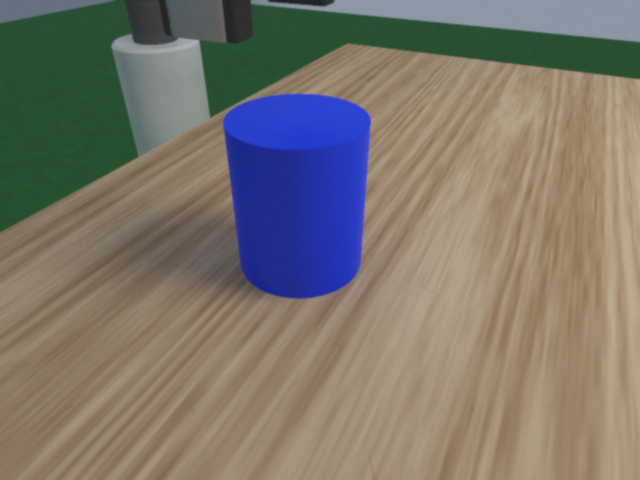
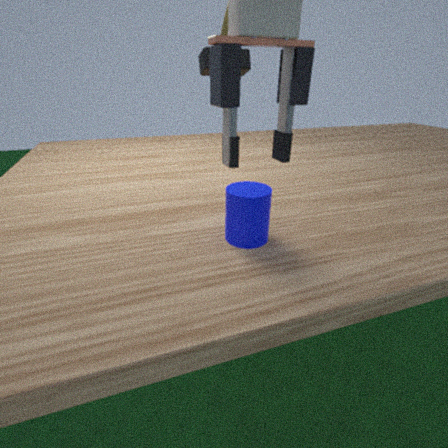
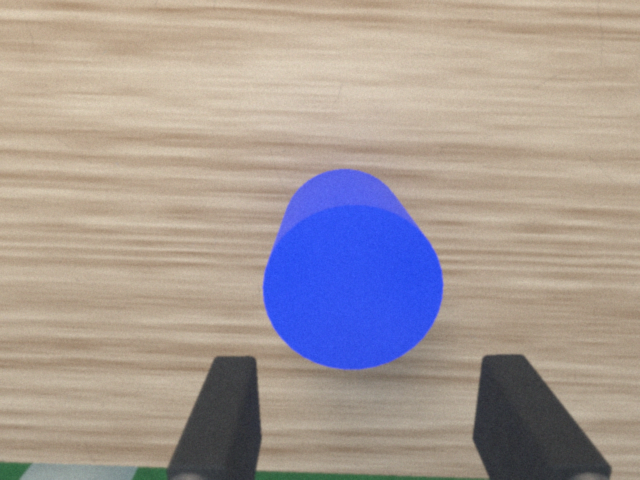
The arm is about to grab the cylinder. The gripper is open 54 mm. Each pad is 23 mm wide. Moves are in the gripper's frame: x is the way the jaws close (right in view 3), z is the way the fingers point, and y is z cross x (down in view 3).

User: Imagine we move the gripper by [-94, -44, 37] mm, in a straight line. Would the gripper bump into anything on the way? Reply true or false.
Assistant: false

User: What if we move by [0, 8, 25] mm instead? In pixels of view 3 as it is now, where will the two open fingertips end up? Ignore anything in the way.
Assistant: [272, 368] and [445, 367]

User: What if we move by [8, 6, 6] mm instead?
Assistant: [294, 402] and [497, 401]

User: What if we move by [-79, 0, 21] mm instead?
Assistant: [7, 353] and [185, 352]

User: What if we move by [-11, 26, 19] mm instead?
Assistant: [239, 428] and [412, 427]

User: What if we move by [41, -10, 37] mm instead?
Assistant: [399, 298] and [567, 296]

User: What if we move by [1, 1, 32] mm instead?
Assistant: [276, 337] and [444, 336]

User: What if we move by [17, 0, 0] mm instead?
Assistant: [328, 399] and [545, 398]

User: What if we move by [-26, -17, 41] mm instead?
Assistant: [197, 273] and [360, 272]
